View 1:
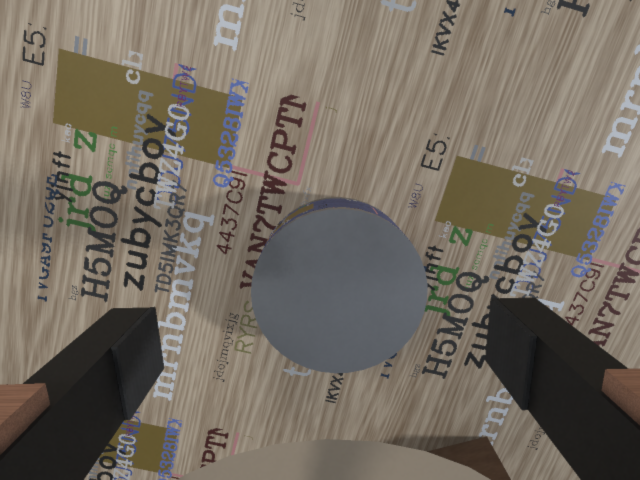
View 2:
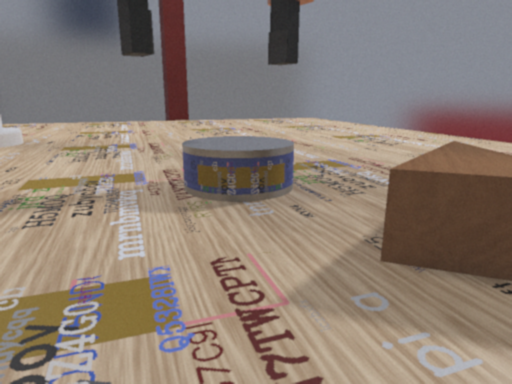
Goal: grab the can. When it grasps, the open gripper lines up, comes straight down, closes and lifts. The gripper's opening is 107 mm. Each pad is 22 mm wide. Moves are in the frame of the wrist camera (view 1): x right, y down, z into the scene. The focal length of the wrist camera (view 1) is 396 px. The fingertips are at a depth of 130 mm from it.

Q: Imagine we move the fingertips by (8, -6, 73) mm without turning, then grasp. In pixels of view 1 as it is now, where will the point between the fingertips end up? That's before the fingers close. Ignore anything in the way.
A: (337, 288)

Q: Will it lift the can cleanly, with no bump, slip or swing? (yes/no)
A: yes
